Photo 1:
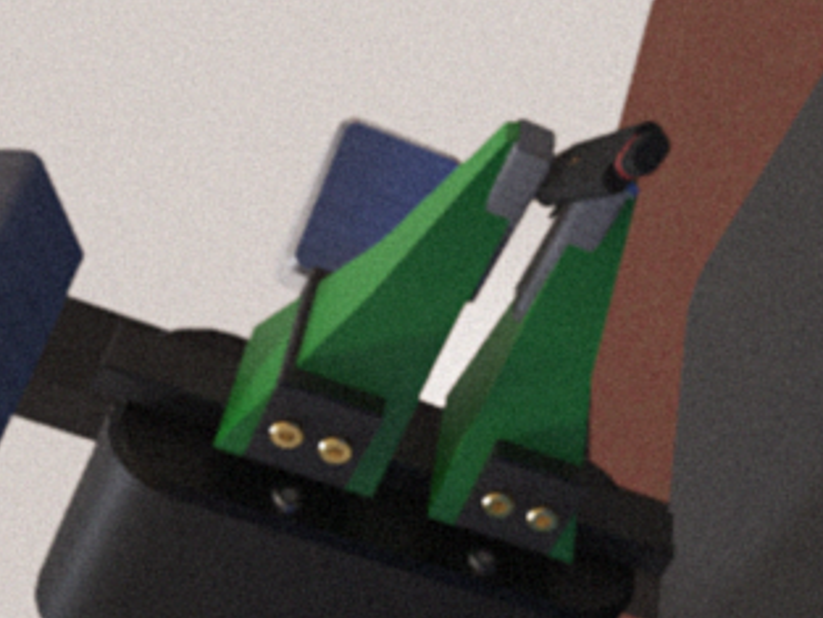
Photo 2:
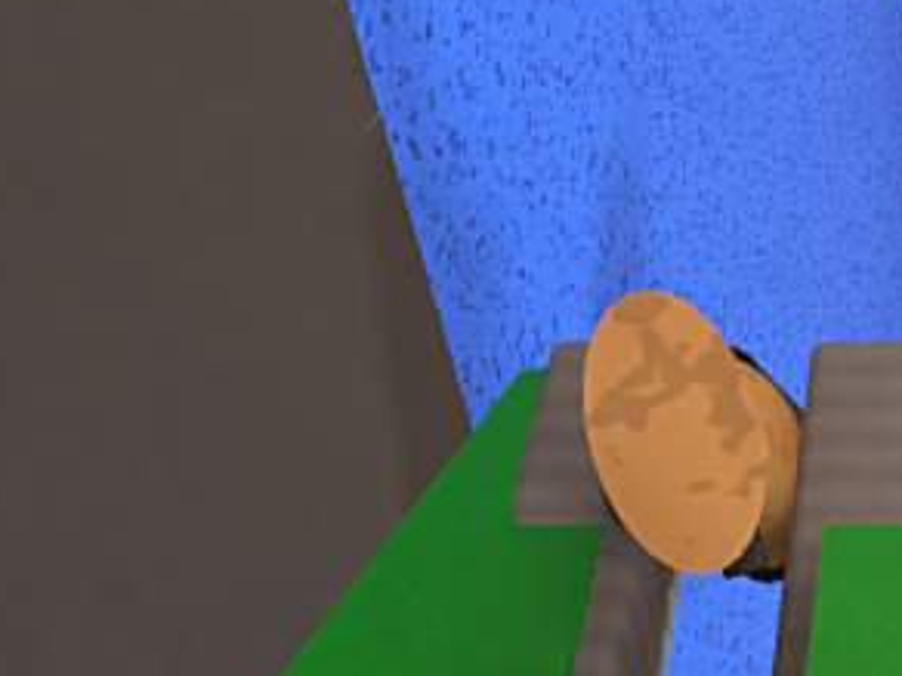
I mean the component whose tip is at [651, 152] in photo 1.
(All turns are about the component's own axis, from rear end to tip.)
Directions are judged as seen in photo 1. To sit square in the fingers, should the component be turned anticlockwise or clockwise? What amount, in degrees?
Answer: 17.2 deg anticlockwise
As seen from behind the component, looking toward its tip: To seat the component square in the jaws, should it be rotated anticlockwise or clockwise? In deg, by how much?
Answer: 17.2 deg clockwise
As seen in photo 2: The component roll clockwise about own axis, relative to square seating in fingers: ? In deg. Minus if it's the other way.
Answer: -17.2
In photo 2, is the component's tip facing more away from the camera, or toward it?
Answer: Away
